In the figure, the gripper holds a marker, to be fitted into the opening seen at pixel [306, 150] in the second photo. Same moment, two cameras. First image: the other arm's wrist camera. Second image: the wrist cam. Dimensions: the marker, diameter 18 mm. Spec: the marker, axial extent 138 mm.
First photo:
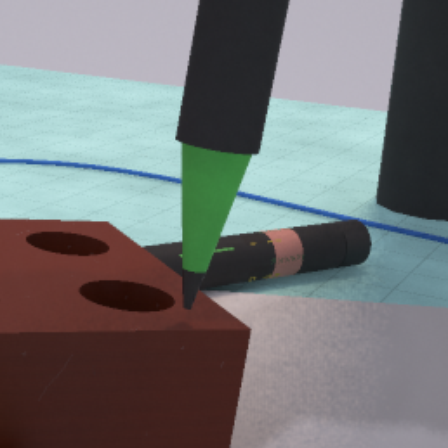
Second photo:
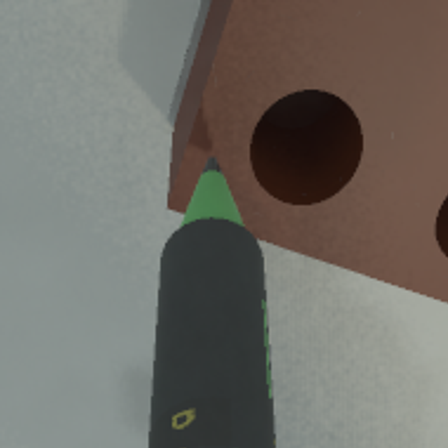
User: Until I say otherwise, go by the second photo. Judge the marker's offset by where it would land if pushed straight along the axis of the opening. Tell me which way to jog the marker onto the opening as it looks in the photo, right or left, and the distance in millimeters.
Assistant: Right, 19 millimeters
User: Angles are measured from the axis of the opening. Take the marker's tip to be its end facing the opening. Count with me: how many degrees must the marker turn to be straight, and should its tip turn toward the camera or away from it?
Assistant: 2 degrees, away from the camera.
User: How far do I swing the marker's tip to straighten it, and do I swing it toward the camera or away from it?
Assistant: 2°, away from the camera
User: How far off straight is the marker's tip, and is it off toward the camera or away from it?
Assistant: 2°, toward the camera
